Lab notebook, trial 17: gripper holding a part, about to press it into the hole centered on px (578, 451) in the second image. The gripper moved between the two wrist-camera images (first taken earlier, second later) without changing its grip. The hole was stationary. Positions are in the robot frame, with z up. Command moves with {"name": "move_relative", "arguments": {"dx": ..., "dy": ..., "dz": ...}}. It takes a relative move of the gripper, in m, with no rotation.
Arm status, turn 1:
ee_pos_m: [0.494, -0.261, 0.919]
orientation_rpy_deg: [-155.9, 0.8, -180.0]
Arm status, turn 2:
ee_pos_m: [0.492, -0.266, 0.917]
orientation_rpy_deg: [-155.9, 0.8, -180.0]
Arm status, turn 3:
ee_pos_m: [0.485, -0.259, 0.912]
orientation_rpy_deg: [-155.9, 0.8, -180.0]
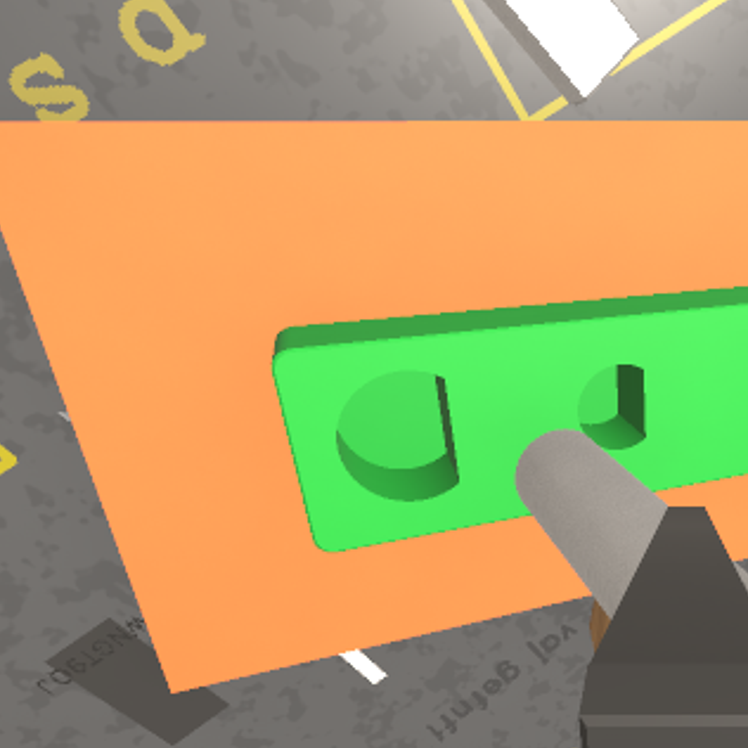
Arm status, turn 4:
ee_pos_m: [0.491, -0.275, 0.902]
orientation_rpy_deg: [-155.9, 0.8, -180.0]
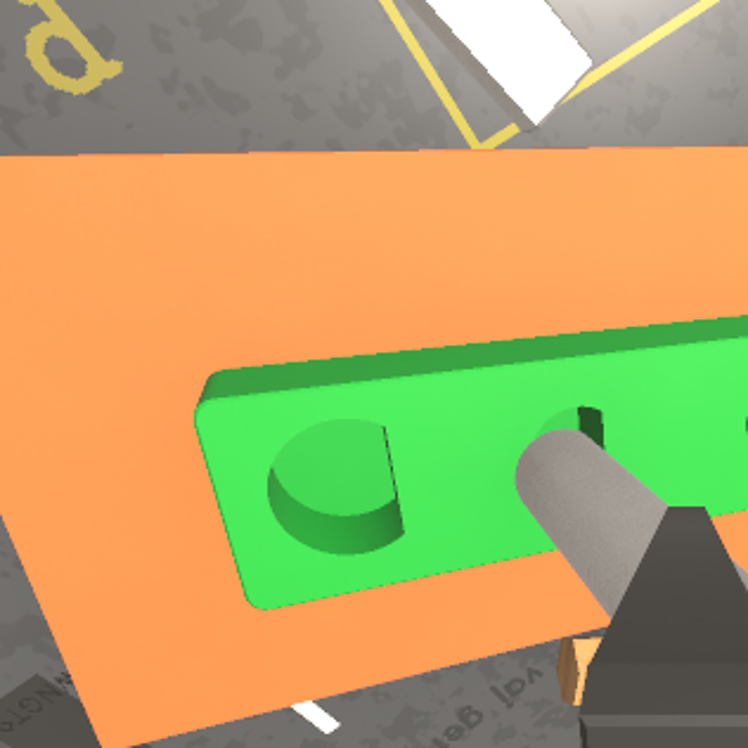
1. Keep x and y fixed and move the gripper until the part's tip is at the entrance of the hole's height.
{"name": "move_relative", "arguments": {"dx": 0.000, "dy": 0.000, "dz": -0.002}}
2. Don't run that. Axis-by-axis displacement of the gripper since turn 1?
[-0.003, -0.014, -0.017]
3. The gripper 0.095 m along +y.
{"name": "move_relative", "arguments": {"dx": 0.000, "dy": 0.095, "dz": 0.000}}
